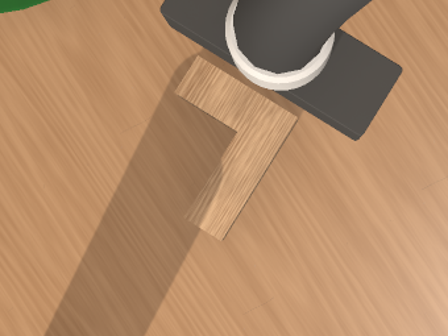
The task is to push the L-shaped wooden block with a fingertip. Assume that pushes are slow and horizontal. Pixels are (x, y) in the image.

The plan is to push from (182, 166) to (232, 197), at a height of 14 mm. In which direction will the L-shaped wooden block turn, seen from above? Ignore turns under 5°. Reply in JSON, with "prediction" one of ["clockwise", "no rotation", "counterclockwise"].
{"prediction": "counterclockwise"}

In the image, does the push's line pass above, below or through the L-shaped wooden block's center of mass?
Below it

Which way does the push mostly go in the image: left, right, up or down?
right
